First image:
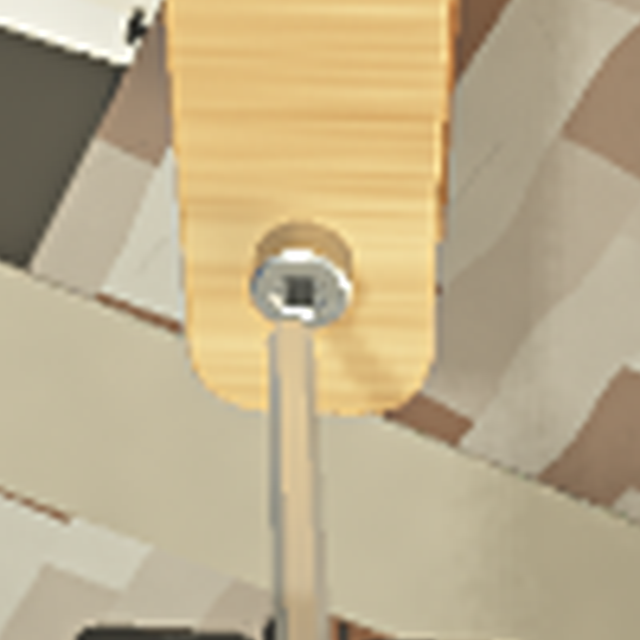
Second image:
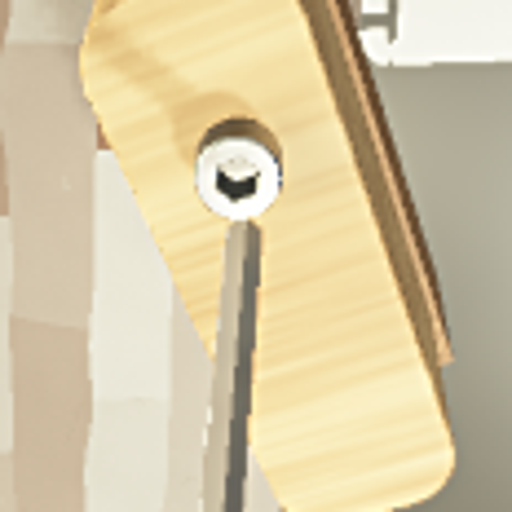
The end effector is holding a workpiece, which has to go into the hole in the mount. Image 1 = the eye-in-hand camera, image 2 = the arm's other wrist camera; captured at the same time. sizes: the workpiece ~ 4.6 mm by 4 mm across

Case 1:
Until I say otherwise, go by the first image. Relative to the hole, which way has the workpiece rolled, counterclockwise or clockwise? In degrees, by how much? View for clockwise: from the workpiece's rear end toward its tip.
Hard to tell from this view: somewhere between 11° clockwise and 17° counterclockwise. A closer look or another angle would help.
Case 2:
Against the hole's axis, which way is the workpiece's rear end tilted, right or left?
Right
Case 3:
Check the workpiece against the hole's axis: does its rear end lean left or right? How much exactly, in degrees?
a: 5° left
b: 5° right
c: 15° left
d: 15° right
b
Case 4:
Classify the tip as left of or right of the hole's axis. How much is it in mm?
0 mm
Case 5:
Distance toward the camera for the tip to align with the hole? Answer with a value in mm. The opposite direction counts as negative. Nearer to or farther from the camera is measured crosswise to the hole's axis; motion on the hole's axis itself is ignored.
-2
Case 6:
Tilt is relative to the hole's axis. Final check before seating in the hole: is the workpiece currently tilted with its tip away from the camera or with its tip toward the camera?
It is tilted with its tip 10° away from the camera.
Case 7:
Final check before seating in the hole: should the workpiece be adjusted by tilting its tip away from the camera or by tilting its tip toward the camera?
It should be adjusted by tilting its tip 10° toward the camera.
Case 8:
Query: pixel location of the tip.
(290, 337)
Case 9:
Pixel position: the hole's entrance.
(299, 295)
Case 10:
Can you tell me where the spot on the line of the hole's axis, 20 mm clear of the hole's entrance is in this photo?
(283, 427)
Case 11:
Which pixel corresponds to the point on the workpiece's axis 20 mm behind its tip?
(294, 450)
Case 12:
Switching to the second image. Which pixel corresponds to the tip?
(244, 232)
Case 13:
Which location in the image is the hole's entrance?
(238, 180)
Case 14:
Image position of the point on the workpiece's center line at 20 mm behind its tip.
(233, 358)
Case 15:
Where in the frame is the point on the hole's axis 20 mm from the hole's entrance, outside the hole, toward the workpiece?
(233, 265)
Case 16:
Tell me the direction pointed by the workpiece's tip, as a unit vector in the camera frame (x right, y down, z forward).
[0.06, -0.80, 0.60]
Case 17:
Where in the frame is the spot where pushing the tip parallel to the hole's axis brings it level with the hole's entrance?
(245, 195)
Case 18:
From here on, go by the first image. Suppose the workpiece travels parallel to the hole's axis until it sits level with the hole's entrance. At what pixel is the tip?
(297, 279)
